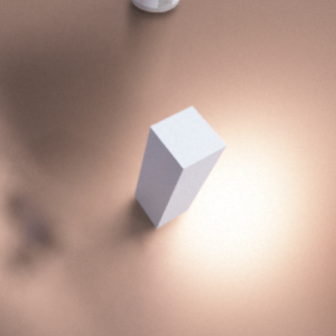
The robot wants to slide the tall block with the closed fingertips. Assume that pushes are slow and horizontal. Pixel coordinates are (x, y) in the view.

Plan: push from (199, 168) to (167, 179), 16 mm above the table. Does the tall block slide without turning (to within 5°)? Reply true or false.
false
